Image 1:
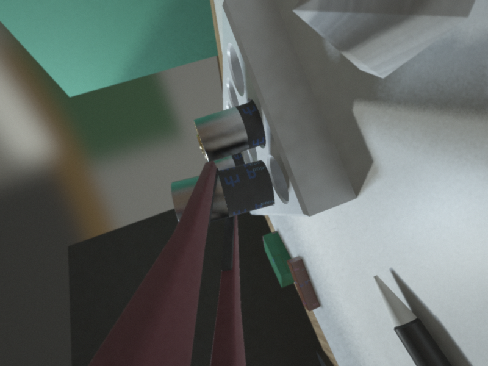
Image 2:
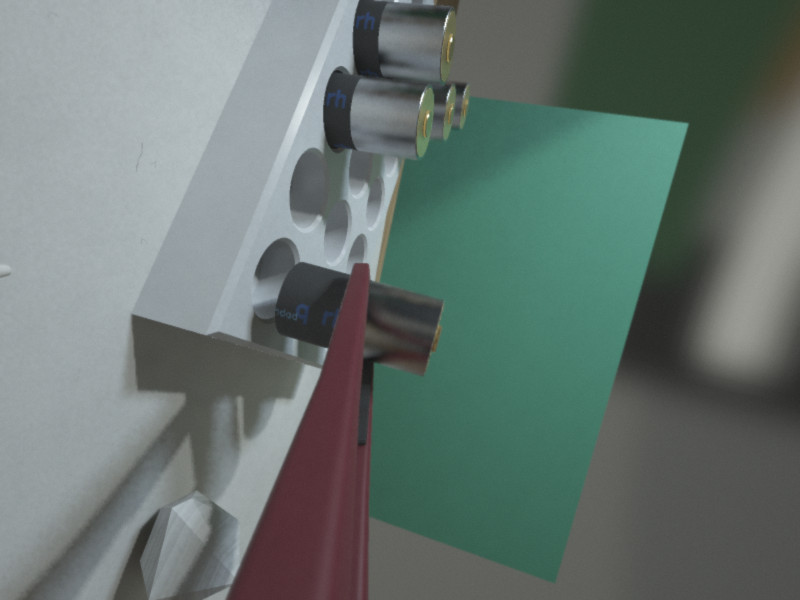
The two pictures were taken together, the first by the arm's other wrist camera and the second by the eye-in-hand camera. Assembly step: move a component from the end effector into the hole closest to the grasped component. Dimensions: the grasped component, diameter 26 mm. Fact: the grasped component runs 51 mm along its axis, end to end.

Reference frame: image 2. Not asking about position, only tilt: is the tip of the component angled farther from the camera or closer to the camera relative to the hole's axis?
closer
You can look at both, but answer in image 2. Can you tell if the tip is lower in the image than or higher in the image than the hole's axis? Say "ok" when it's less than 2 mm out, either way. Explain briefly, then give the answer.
Tip at (293, 298), hole at (278, 281)
Gap along the axis ≈ 7.4 mm
Pushed straight in, it lands at (274, 293)
Its miss has a component of 13.0 px down in the image
Scale that way ≈ 2.89 px/mm
Offset = 13.0 / 2.89 = 4.5 mm
Answer: lower
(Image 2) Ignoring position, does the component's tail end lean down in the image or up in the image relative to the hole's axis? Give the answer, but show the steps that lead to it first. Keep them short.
Tip at (293, 298)
50 mm back along its center line: (435, 338)
If it were straight, that would be at (435, 334)
The difference has a component of 4.4 px down in the image
At about 3.12 px/mm, that's 4.4 / 3.12 = 1.4 mm
Its tail end leans asin(1.4 / 50) = 2° that way, so its tip points up in the image
Answer: down
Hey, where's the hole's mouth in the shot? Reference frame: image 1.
(277, 179)
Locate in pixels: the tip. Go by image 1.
(266, 182)
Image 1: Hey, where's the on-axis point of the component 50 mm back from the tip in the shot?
(178, 205)
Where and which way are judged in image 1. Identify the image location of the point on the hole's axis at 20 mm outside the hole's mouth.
(245, 191)
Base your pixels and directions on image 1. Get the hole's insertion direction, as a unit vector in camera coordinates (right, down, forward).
[0.94, -0.33, 0.12]
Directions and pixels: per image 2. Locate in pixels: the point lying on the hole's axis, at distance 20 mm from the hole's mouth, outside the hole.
(331, 294)
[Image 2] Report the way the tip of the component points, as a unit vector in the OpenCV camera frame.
[-0.96, -0.26, 0.12]
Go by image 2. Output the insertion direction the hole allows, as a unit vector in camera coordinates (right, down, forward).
[-0.95, -0.23, 0.20]
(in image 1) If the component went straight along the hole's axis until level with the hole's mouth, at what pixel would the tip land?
(278, 178)
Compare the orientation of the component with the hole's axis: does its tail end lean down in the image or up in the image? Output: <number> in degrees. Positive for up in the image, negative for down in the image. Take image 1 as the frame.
+5
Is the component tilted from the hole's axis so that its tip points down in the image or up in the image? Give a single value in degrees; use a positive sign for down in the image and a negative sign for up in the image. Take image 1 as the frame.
+5
